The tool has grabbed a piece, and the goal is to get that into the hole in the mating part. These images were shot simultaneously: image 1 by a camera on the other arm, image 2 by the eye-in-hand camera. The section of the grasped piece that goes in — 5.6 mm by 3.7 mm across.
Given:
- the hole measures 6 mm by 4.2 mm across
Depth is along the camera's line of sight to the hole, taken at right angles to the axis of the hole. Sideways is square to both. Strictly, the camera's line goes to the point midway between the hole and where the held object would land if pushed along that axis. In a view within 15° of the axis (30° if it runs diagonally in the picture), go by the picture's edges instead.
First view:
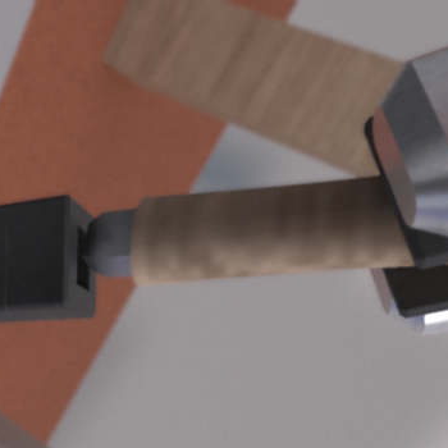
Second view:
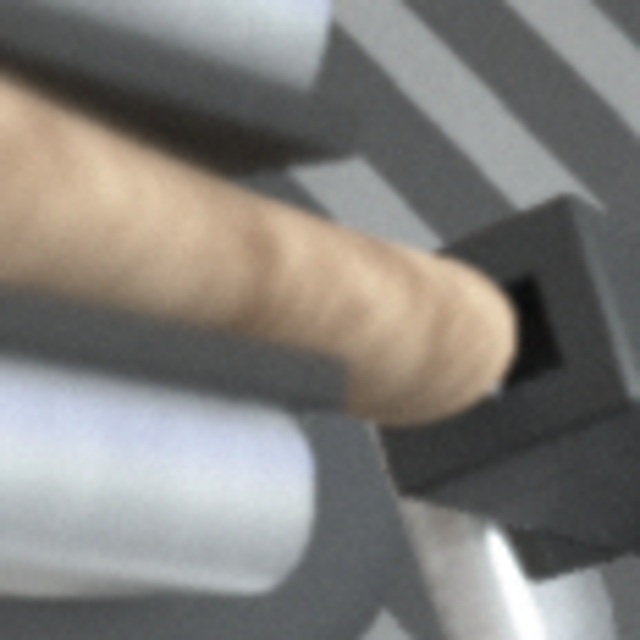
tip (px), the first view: (89, 246)
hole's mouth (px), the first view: (84, 259)
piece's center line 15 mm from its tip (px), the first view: (242, 233)
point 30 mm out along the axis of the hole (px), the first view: (438, 224)
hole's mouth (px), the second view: (482, 345)
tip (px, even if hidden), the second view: (449, 355)
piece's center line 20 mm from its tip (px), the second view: (255, 292)
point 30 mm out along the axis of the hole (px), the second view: (121, 198)
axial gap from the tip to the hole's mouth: 0.5 mm
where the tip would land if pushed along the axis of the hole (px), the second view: (453, 357)
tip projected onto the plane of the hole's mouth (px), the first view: (84, 246)
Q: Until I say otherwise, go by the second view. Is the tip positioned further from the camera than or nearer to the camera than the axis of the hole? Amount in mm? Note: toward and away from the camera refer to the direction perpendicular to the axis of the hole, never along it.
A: 1.0 mm further
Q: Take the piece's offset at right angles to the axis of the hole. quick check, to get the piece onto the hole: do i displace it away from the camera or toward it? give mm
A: toward the camera, 1.0 mm
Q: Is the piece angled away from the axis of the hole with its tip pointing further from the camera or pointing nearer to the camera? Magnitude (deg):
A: 4.1° further
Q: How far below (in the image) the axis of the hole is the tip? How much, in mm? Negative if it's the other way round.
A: +0.9
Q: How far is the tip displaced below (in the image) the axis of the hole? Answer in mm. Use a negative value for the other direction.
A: +0.9
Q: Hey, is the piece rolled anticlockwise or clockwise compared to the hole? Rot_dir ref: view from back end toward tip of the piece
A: clockwise
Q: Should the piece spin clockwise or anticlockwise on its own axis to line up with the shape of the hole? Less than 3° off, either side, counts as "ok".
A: anticlockwise
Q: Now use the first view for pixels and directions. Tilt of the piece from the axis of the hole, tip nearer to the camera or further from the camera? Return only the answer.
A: further
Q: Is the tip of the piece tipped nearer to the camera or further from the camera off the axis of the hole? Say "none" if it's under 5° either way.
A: none
